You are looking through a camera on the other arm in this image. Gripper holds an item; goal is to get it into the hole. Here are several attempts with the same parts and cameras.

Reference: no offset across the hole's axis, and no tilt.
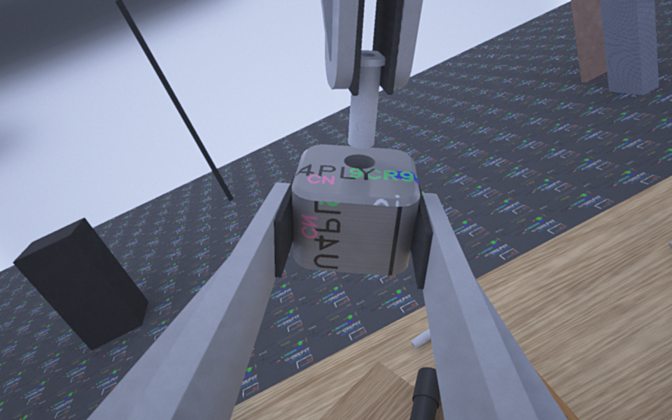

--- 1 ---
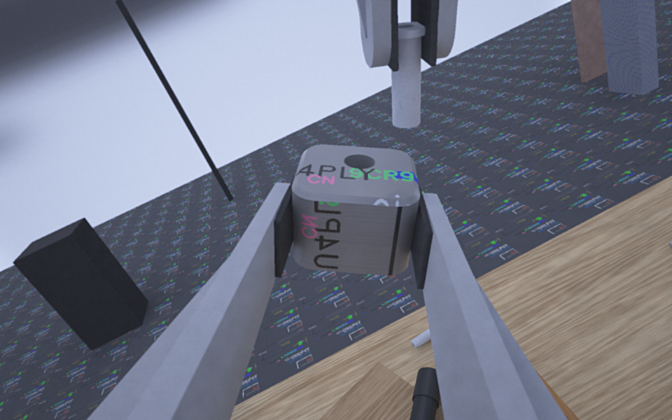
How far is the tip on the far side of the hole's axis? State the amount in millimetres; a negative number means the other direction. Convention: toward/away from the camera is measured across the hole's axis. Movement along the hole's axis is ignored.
-1.8
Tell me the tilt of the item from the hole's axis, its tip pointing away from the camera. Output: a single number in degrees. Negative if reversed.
1

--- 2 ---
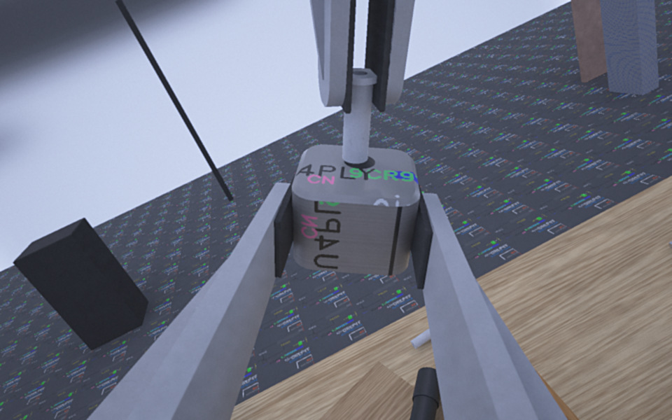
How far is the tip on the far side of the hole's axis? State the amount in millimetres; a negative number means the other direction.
-0.4
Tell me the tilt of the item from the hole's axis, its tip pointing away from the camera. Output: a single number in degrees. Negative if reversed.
0

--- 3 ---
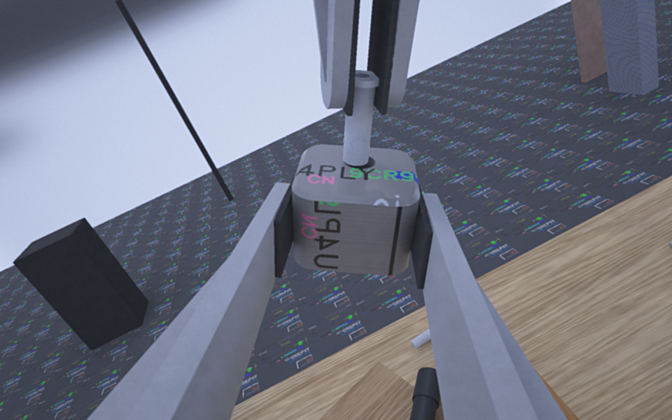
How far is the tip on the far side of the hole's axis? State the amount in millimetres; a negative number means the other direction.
-0.8
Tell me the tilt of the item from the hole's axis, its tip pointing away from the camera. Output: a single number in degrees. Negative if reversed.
0

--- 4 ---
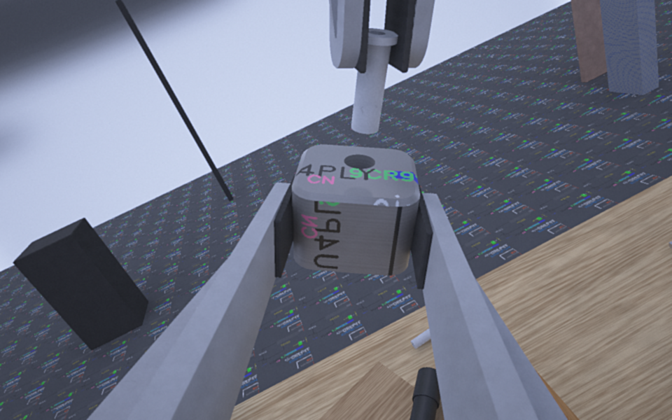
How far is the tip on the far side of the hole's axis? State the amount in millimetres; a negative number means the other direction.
-4.4
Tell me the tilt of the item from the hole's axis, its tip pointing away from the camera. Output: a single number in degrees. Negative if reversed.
1

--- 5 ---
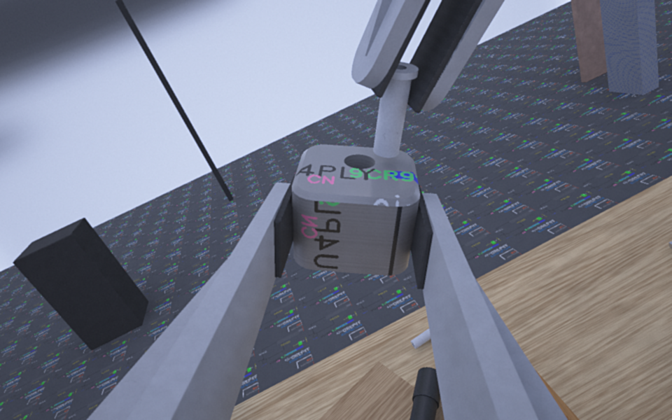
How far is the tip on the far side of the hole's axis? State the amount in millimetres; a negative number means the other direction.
1.4
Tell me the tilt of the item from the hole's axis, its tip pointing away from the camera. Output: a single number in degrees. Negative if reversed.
2

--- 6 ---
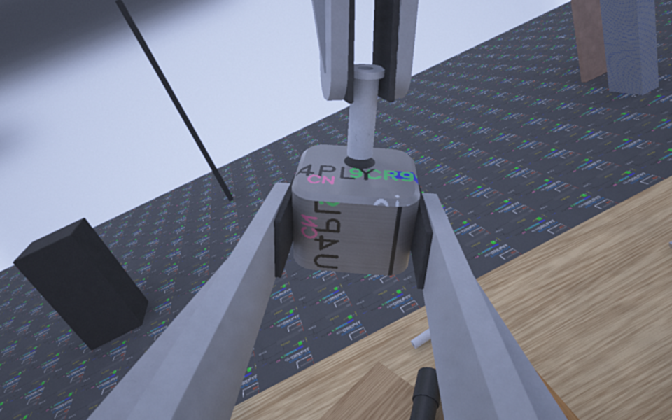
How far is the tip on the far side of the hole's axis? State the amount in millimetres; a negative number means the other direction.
0.0
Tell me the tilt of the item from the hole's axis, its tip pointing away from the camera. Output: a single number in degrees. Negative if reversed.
-2

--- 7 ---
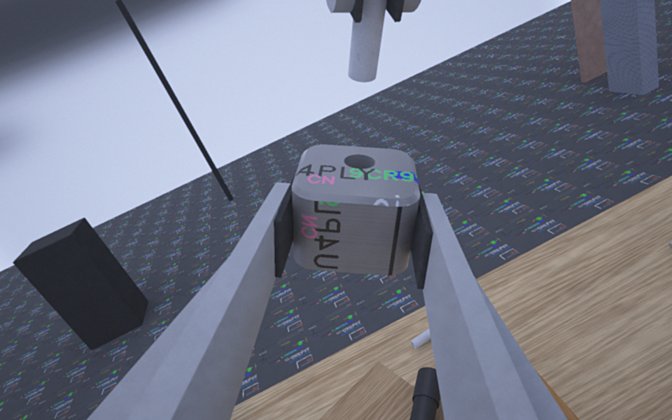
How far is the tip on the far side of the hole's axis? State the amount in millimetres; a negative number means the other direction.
-1.1
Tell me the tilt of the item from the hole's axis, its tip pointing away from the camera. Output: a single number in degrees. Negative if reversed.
11
